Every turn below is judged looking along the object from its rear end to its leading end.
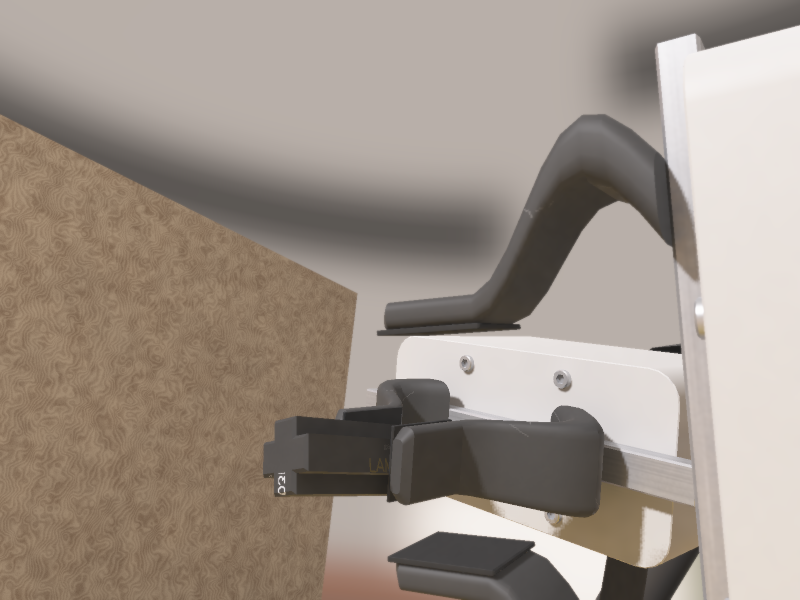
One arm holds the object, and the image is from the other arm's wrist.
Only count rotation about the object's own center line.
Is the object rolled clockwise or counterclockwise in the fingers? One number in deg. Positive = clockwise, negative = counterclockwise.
19
